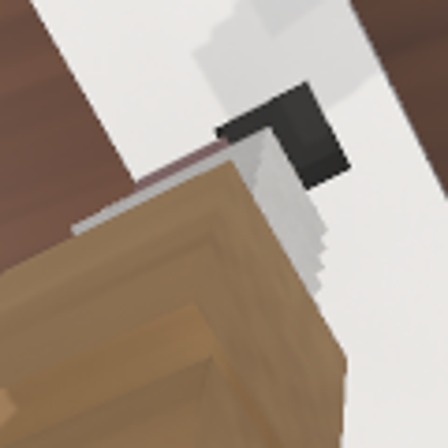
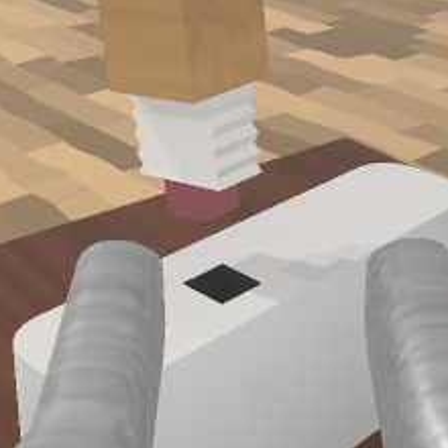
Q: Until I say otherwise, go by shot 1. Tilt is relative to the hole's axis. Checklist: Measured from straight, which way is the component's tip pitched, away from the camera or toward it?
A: The tip is pitched 3.1° toward the camera.

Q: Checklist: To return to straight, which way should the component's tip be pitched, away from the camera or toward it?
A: The tip should be pitched 3.1° away from the camera.

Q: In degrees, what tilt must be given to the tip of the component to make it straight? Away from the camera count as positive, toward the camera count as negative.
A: +3.1°

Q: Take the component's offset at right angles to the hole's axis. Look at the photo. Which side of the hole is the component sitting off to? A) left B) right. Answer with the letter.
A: A

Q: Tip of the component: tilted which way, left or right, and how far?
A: 7.5° to the right
